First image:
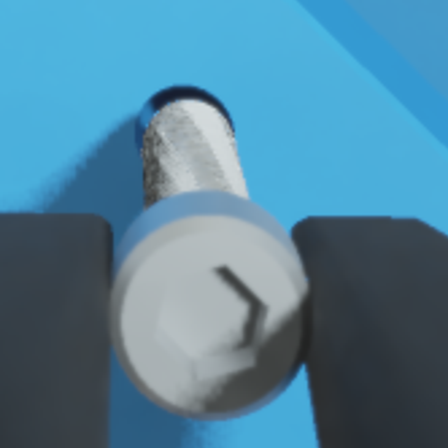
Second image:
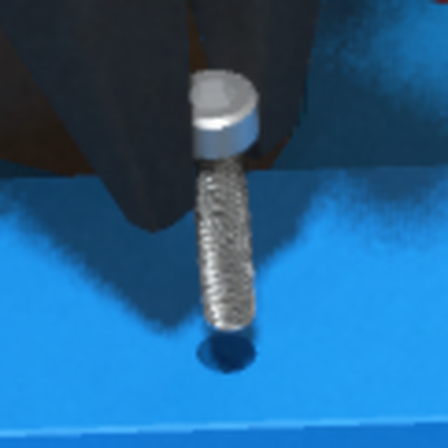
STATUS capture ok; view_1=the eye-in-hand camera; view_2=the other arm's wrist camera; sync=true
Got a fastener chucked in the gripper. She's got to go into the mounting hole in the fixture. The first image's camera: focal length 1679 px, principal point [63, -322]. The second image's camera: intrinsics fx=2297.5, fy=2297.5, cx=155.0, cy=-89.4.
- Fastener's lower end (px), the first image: [188, 144]
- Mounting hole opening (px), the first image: [184, 135]
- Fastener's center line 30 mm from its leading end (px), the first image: [209, 310]
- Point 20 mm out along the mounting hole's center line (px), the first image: [159, 225]
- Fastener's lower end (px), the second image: [229, 313]
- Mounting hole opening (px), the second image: [226, 352]
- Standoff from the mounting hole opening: 6.9 mm
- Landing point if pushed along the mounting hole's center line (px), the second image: [229, 360]
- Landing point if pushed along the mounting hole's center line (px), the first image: [195, 118]
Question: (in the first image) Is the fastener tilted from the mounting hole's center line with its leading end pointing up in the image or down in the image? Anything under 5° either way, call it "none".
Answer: none
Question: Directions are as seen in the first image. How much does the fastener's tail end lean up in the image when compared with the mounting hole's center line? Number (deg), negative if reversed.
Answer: 0
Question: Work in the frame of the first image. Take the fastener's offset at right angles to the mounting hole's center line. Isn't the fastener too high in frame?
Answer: Yes
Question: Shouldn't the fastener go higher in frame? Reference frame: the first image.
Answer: No
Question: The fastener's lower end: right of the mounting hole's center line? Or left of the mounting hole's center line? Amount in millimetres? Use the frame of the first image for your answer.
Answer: Right, 0.7 mm
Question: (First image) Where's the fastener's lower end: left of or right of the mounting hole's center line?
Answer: Right
